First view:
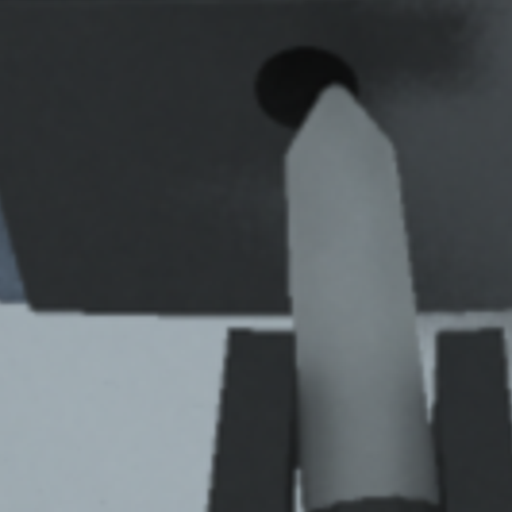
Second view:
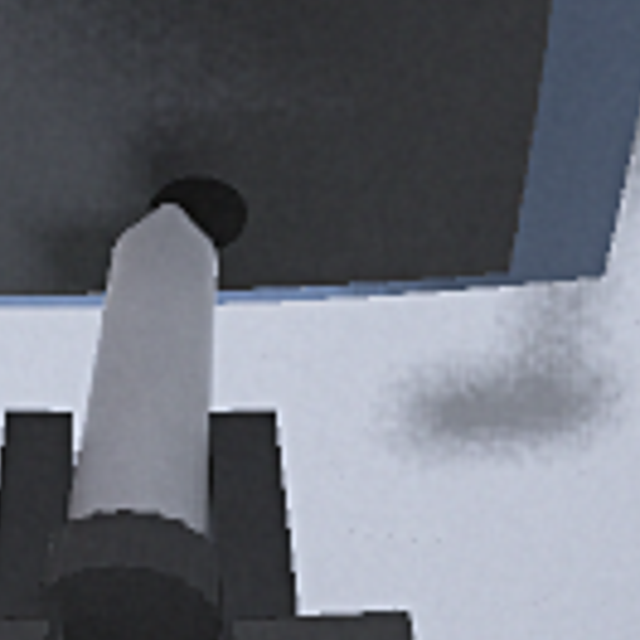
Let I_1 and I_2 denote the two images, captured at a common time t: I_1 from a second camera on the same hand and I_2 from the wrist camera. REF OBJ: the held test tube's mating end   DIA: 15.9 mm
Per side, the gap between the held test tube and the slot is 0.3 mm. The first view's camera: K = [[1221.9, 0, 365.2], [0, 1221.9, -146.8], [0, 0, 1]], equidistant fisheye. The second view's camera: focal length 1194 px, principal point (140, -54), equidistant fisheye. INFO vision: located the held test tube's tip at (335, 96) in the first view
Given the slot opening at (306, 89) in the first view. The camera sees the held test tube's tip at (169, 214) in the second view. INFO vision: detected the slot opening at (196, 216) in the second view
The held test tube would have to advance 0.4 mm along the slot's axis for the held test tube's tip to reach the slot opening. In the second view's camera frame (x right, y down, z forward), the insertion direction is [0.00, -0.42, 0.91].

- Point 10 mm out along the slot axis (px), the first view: (304, 129)
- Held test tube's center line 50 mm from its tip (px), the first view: (357, 357)
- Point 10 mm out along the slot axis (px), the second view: (199, 255)
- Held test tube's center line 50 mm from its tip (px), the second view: (148, 417)
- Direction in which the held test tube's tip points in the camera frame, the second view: [0.07, -0.32, 0.94]
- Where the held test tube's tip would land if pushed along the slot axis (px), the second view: (169, 212)
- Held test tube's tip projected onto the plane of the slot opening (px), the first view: (335, 94)
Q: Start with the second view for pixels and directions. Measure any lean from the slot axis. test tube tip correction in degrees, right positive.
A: -4
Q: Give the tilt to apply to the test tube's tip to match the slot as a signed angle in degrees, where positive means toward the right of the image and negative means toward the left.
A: -4°
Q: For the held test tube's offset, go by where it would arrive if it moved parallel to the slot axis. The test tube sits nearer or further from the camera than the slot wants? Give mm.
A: Nearer, 1.2 mm.
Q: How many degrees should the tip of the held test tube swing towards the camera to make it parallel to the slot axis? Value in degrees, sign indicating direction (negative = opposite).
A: +6
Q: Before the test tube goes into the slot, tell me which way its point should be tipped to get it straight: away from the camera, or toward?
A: Toward
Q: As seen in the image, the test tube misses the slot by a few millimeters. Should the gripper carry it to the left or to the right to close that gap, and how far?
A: To the right, 4.4 mm
